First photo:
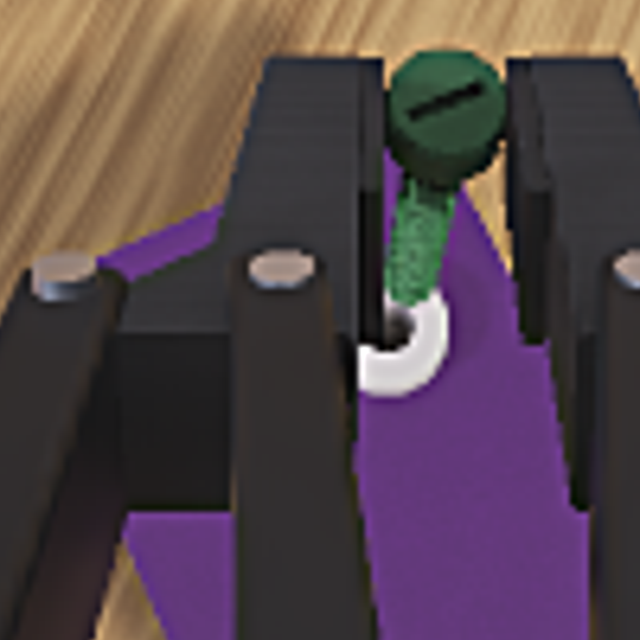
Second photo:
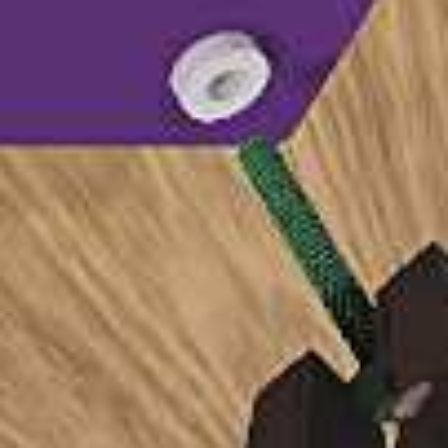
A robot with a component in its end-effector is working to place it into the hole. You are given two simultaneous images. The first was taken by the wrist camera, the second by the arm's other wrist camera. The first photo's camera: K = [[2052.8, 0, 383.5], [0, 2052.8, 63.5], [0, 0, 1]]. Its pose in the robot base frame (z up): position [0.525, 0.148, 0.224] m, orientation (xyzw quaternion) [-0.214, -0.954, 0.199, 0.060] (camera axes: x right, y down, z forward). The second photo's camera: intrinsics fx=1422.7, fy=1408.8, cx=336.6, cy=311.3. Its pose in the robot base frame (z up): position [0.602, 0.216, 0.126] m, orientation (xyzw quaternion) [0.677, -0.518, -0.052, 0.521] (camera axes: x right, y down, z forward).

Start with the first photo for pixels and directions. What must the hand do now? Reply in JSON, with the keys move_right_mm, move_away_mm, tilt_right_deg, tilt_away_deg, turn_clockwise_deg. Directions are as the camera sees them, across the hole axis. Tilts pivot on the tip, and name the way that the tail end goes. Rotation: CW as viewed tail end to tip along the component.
{"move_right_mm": -1.8, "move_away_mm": -2.1, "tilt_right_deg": -2, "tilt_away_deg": -3, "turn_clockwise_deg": 0}
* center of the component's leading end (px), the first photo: (409, 281)
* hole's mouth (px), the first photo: (387, 325)
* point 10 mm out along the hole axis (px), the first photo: (390, 298)
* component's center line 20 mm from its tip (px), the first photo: (424, 210)
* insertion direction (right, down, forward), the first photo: [-0.03, 0.41, 0.91]
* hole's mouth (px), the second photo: (226, 86)
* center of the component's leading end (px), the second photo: (254, 148)
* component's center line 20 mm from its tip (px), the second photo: (318, 255)
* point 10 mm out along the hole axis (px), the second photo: (256, 133)
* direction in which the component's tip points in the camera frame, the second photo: [-0.47, -0.79, 0.40]
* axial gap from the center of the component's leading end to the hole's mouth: 10.2 mm
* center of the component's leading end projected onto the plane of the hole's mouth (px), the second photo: (223, 99)
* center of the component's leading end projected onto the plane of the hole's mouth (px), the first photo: (405, 309)
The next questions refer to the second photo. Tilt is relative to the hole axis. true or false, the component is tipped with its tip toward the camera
true
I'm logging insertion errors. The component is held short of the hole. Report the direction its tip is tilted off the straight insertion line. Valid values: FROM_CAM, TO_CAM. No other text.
TO_CAM
